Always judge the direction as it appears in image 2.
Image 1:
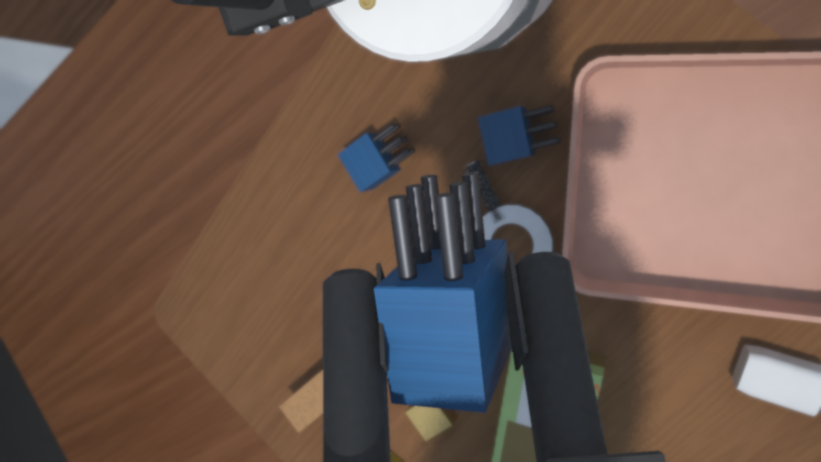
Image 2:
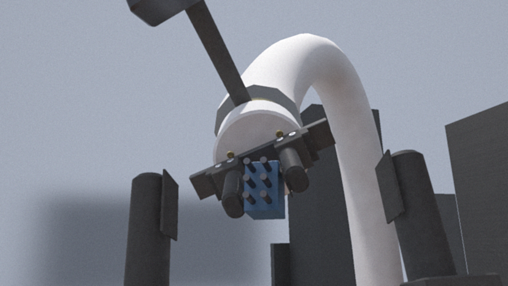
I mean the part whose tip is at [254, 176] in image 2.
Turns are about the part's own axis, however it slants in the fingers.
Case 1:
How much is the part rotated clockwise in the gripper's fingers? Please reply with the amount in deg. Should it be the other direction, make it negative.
+20
